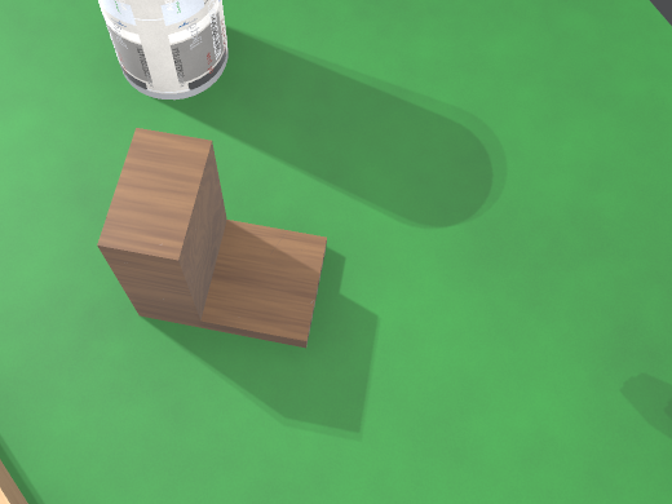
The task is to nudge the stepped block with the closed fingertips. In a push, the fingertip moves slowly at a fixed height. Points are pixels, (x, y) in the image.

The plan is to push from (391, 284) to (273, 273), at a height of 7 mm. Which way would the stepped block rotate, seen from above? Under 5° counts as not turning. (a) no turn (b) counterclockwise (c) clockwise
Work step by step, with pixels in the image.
In the image, it goes mostly left.
The center of mass is at (189, 244). Projected to the push's height, it's at (197, 267).
The push's line passes through the center of mass.
Pushing left, through the center of mass, slides it with almost no turn.
Answer: a
